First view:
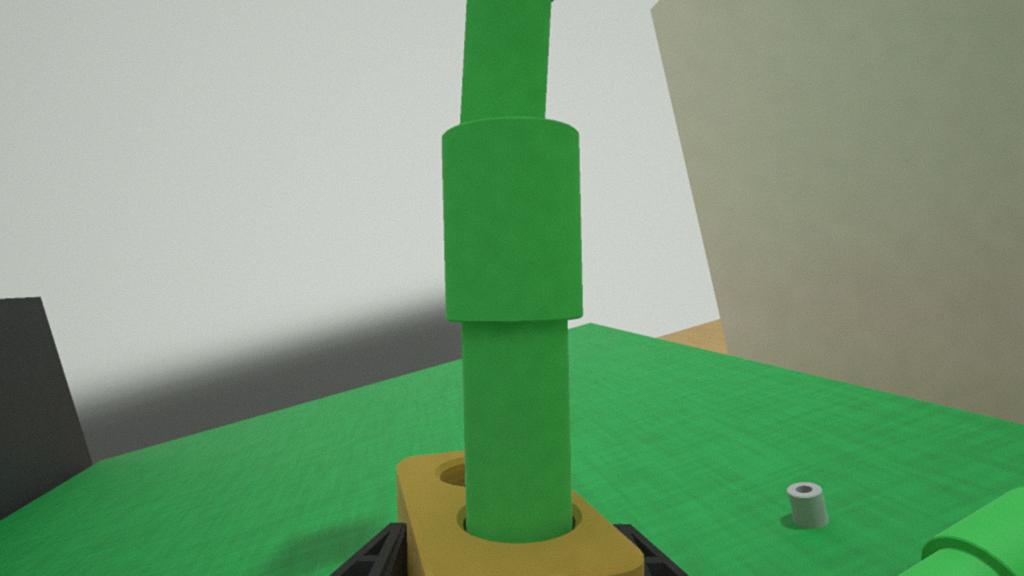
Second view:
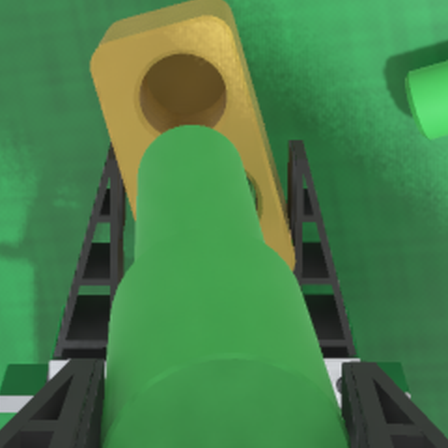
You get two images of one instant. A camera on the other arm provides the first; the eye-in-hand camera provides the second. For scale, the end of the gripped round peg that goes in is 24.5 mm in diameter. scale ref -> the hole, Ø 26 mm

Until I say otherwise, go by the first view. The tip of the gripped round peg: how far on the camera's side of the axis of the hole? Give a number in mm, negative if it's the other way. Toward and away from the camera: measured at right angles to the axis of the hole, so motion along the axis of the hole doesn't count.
+0.3
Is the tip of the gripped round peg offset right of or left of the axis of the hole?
right
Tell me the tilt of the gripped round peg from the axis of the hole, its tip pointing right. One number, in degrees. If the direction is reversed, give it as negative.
-4.4
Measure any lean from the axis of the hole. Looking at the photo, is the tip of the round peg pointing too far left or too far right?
It's pointing too far left.
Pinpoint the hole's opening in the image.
(484, 469)
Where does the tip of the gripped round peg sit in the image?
(496, 240)
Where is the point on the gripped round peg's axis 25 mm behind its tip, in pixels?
(500, 153)
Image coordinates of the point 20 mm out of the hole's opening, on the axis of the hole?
(483, 400)
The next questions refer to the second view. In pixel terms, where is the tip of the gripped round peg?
(190, 174)
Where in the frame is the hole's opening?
(182, 97)
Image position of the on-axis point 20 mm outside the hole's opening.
(179, 117)
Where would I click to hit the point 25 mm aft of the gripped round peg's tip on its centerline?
(195, 213)
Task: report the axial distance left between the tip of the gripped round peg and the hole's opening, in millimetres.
66.2
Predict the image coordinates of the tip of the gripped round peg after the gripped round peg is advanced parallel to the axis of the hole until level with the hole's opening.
(199, 98)
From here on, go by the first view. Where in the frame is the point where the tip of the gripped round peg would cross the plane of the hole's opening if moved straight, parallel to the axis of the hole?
(501, 469)
